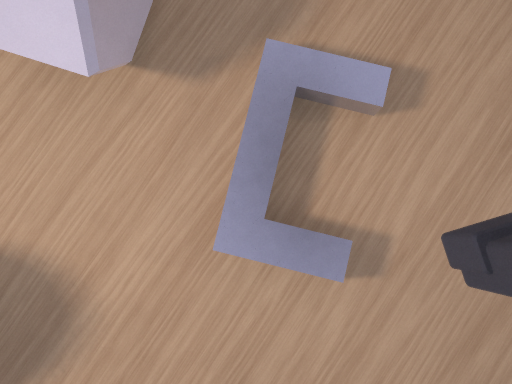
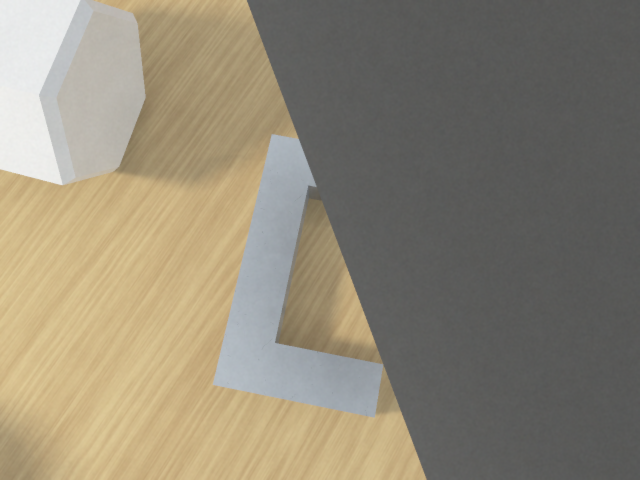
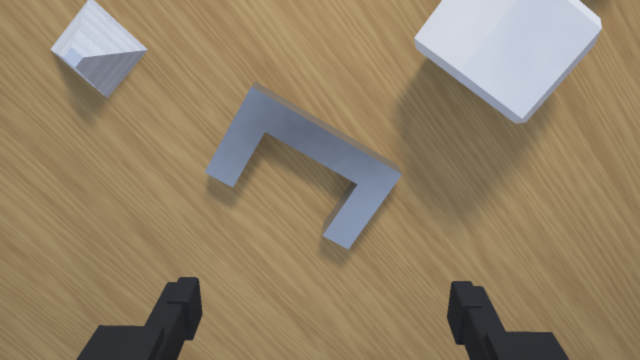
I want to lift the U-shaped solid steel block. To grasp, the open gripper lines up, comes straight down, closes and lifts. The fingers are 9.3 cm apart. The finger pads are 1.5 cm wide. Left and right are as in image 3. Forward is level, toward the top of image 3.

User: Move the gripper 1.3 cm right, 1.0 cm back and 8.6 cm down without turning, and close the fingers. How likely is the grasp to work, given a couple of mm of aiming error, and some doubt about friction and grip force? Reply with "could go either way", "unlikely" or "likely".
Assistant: likely

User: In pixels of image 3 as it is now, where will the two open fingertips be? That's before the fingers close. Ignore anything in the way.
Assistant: [264, 218] and [434, 220]

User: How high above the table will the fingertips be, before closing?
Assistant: 0.8 cm

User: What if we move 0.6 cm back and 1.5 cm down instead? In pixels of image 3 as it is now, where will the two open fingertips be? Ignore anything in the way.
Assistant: [211, 287] and [438, 290]

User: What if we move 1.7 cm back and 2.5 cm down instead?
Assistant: [218, 295] and [431, 298]
